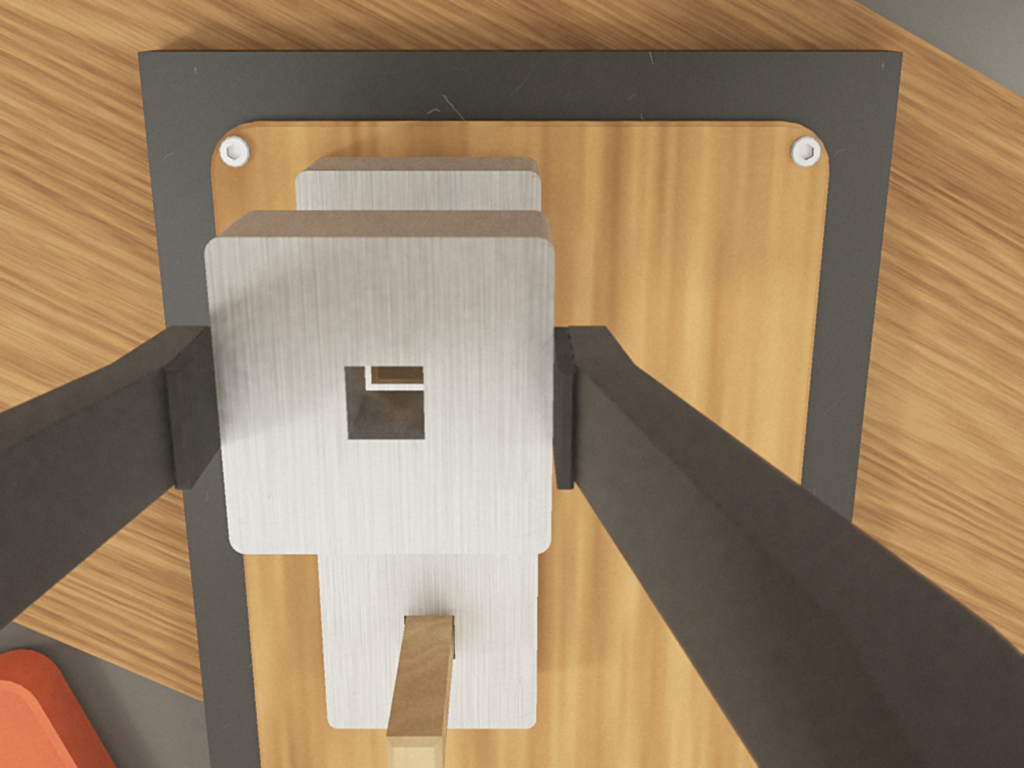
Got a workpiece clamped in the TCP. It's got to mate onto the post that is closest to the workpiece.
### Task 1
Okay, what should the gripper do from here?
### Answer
It's lined up and straight, so slide it straight on.
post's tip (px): (400, 356)
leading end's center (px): (399, 357)
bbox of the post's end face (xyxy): [376, 334, 424, 378]
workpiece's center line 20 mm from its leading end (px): (385, 401)
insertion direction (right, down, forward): [0.00, -0.32, 0.95]
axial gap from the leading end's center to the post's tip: 1.5 mm
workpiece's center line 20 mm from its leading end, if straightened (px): (385, 401)
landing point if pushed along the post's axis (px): (400, 354)
